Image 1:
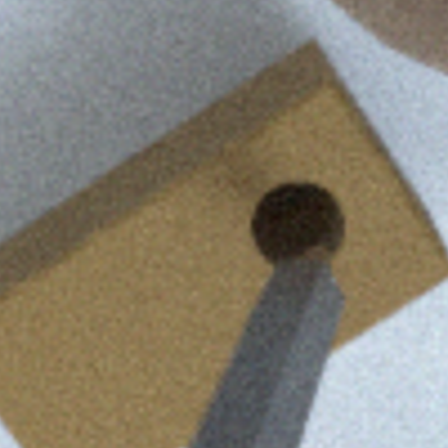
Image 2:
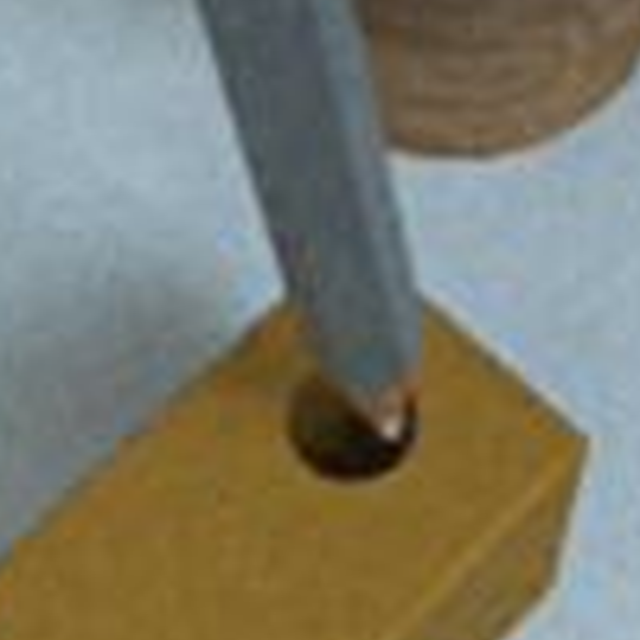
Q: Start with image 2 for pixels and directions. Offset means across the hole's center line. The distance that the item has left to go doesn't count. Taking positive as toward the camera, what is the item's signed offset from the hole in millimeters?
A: +1 mm
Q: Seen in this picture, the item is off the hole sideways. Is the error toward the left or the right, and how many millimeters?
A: Toward the right, 3 mm
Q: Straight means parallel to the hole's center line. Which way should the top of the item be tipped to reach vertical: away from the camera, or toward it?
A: away
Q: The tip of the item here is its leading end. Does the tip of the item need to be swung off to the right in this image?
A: No.
